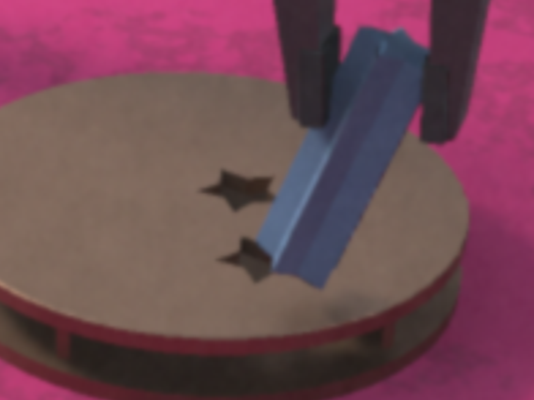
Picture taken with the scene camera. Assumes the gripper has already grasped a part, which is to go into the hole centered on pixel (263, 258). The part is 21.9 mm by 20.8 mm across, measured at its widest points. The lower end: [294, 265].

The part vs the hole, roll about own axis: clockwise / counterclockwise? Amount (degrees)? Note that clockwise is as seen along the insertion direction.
26° clockwise
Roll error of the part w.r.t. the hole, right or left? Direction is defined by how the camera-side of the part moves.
left
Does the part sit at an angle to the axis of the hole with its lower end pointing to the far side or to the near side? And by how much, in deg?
1° to the near side
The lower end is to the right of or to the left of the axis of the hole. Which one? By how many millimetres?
8.0 mm right
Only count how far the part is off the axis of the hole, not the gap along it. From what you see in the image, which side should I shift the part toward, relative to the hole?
The left
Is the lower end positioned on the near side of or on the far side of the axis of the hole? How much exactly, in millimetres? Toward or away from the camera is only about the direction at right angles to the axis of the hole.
17.5 mm to the near side
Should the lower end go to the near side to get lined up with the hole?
no
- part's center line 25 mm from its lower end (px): [335, 183]
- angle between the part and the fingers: 24°
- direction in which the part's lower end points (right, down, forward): [-0.39, 0.74, 0.55]
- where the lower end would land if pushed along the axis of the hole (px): [291, 297]
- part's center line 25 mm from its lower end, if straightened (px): [302, 176]
